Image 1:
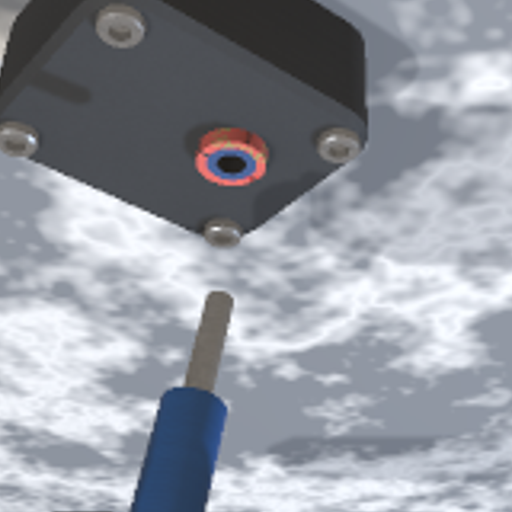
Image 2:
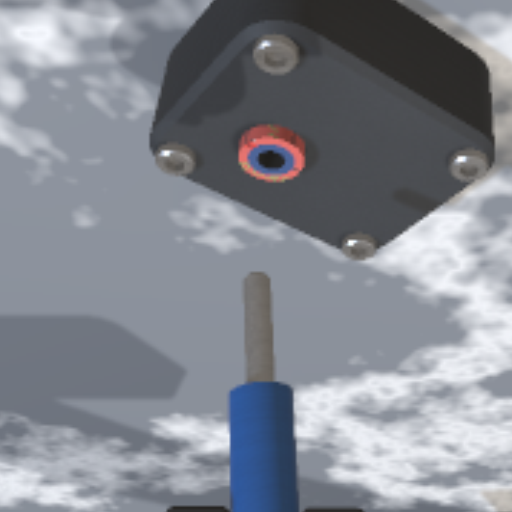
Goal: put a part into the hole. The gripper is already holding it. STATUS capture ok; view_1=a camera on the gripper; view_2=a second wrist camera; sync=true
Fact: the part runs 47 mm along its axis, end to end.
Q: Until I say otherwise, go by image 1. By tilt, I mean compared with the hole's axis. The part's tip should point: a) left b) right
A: a

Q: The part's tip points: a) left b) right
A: b

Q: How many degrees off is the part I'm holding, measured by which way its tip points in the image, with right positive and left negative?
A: 7.8°

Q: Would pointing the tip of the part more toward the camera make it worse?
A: No

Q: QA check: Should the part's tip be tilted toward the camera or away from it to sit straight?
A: The tip should be tilted 6.2° toward the camera.
